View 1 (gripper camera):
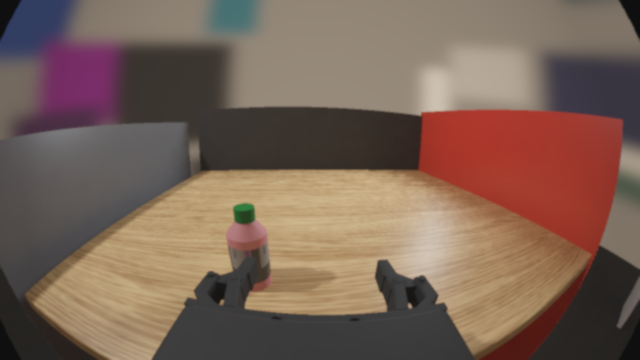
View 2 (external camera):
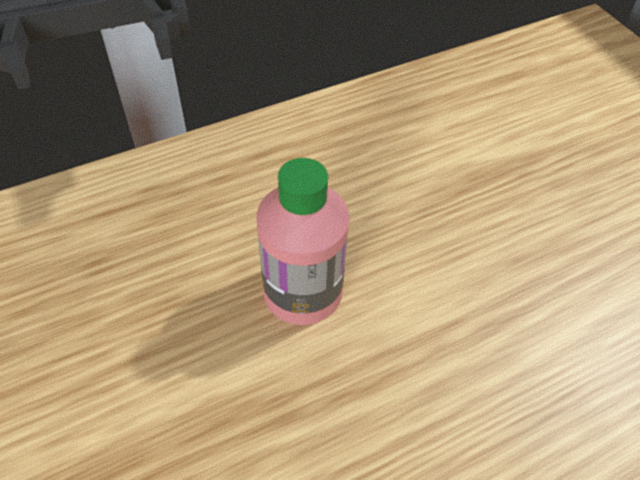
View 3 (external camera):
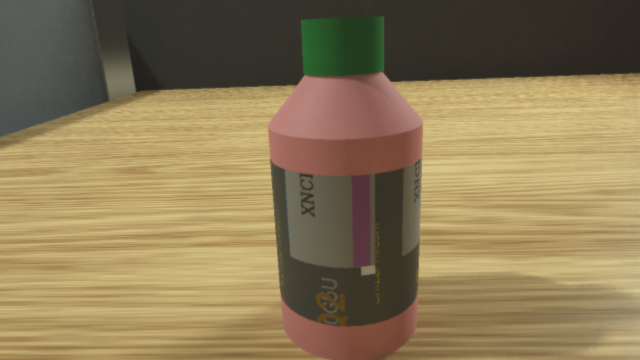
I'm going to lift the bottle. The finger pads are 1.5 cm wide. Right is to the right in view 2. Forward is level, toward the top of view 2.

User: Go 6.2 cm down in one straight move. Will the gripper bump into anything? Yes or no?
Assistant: No
